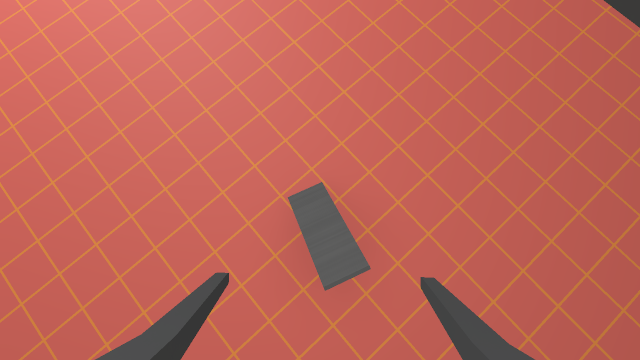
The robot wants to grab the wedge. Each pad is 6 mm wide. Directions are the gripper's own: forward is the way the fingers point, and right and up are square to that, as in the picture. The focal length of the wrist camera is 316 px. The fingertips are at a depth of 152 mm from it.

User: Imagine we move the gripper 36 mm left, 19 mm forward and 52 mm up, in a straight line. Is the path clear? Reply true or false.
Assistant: true
